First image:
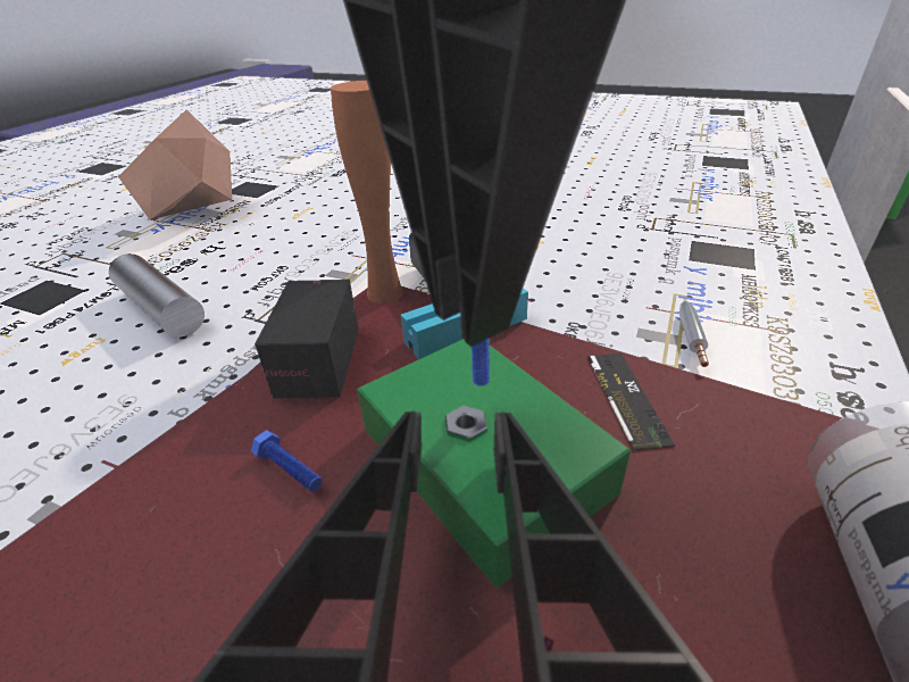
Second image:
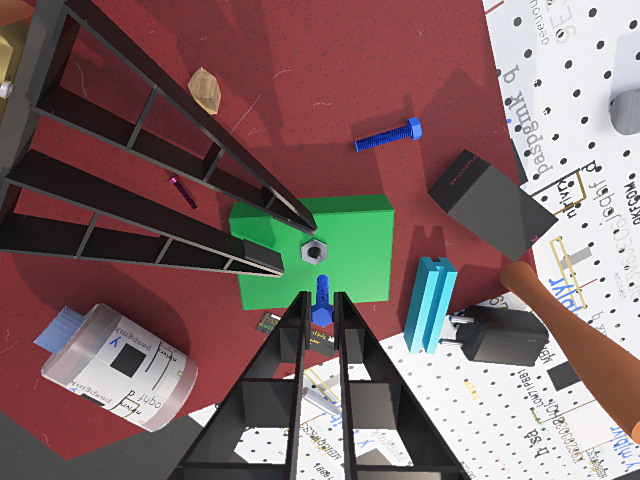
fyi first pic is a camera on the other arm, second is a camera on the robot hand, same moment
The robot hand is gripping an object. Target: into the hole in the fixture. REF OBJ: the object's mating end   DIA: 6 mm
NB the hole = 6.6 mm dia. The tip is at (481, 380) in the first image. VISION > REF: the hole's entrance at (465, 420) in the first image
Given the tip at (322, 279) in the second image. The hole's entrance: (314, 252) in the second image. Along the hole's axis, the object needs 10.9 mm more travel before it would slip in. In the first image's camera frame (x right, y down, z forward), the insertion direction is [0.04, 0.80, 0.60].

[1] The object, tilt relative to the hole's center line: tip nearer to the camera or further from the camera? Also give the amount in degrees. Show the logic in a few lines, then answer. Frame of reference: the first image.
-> Tip at (481, 380)
10 mm back along its center line: (480, 359)
If it were straight, that would be at (481, 357)
The difference has a component of 2.0 px nearer to the camera
At about 1.9 px/mm, that's 2.0 / 1.9 = 1.1 mm
Its tail end leans asin(1.1 / 10) = 6° that way, so its tip points further from the camera
So: further, 6°
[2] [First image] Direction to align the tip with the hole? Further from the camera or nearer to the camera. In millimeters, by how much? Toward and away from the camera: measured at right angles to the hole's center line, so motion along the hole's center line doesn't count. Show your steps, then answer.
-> The first image: tip at (481, 380), hole at (465, 420)
The second image: tip at (322, 279), hole at (314, 252)
Let g be the gap along the axis, d the offset away from the first image's camera, and s the offset to the right in the first image
s ≈ 5.4 mm
In the first image it looks 13.4 mm out along the axis: 0.7 g + 0.71 d - 0.02 s = 13.4
In the second image it looks 2.8 mm across the axis (right is positive): 0.76 d - 0.65 s = 2.8
Solving: g = 10.9 mm, d = 8.3 mm
So: nearer, 8.3 mm
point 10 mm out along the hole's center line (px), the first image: (465, 398)
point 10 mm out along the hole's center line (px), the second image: (315, 262)
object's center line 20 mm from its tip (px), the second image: (322, 300)
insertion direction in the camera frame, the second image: [-0.07, -0.46, 0.89]
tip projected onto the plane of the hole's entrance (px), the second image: (321, 268)
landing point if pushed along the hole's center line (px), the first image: (481, 403)
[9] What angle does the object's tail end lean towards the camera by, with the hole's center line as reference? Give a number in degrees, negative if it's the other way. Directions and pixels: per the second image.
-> 5
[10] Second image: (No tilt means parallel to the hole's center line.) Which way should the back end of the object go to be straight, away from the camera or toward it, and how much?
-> Away from the camera, 5 degrees.
